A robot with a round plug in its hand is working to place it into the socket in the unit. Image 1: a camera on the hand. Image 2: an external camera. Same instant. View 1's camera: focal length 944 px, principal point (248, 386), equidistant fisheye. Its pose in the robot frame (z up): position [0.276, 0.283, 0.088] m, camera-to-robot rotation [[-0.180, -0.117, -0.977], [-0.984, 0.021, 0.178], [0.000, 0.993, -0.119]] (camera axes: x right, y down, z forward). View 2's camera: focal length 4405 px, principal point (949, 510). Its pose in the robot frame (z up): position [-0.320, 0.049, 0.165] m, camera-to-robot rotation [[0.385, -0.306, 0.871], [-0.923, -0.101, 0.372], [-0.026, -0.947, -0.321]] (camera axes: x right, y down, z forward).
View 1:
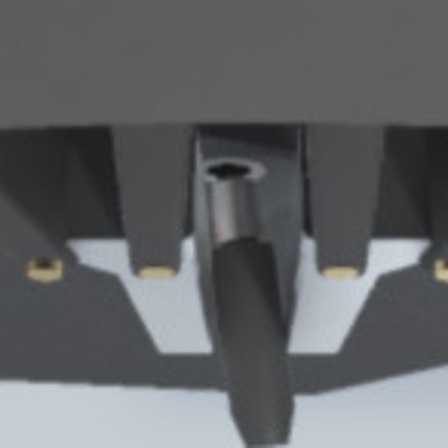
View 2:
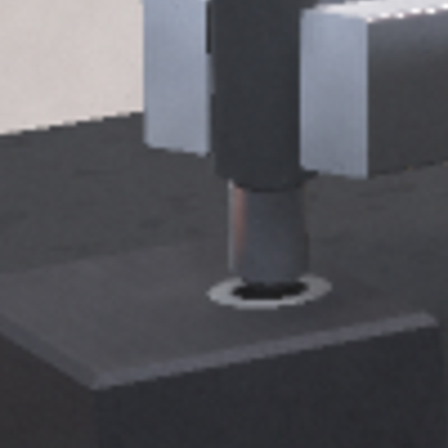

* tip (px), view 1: (231, 179)
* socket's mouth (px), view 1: (228, 170)
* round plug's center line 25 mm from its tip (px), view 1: (248, 305)
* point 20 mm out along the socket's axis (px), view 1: (228, 270)
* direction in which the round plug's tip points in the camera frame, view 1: [-0.13, -0.99, 0.05]
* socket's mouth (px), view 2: (269, 290)
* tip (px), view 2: (270, 279)
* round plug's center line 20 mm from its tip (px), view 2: (267, 119)
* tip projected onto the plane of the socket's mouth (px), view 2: (271, 291)
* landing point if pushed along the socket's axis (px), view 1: (231, 171)

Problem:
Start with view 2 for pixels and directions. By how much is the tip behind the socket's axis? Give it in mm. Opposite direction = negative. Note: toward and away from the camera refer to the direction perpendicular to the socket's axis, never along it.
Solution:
-1

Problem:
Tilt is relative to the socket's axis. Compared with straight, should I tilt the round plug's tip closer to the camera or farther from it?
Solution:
Closer to the camera.

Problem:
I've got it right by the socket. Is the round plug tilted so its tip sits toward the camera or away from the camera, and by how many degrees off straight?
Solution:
Tip away from the camera, 8°

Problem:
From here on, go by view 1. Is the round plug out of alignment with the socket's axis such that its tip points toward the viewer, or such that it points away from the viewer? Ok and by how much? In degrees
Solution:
4° toward
